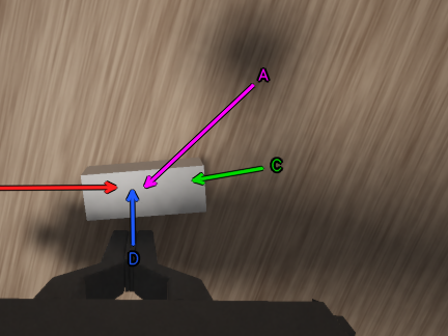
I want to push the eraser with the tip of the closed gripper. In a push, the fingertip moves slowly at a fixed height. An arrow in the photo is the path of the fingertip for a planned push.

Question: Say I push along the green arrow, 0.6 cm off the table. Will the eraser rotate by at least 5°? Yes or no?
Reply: No
